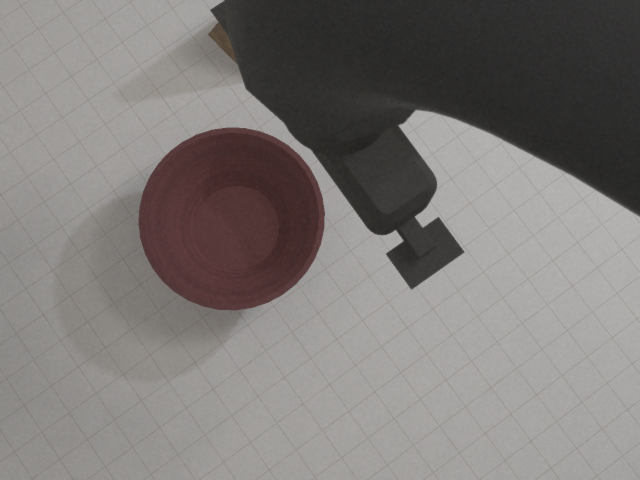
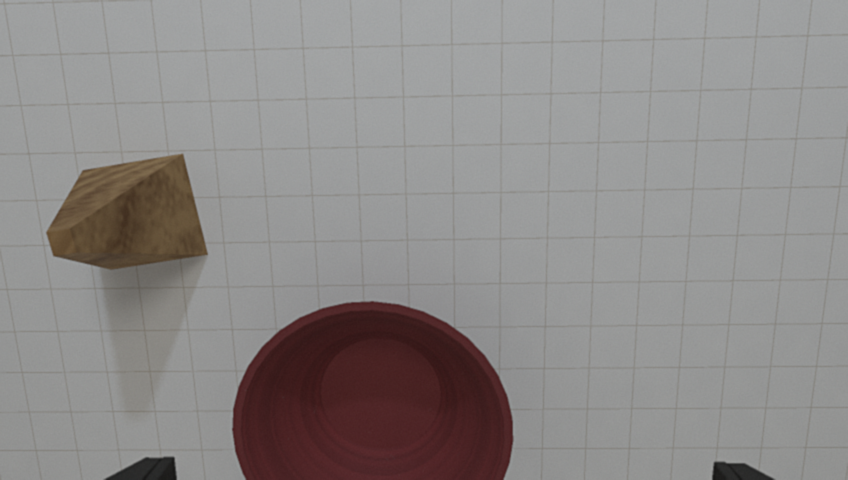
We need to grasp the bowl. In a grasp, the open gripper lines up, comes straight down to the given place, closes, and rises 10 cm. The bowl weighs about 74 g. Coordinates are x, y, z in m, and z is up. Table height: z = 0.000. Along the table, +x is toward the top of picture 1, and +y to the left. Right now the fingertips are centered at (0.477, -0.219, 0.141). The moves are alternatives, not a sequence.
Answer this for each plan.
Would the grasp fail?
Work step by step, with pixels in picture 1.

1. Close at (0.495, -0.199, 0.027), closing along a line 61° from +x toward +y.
Open fingertips: (220, 137) and (373, 221)
Their height above the table: 0.027 m
Way in: a finger hits the bowl at (213, 135).
Answer: Yes.

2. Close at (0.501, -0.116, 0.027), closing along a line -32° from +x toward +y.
Open fingertips: (110, 244) and (207, 98)
Their height above the table: 0.027 m
Way in: clear.
The fingers overlap it by 0.011 m from their tips.
They meet a corner or a slope.
That's too steep for friction to hold.
Answer: Yes.
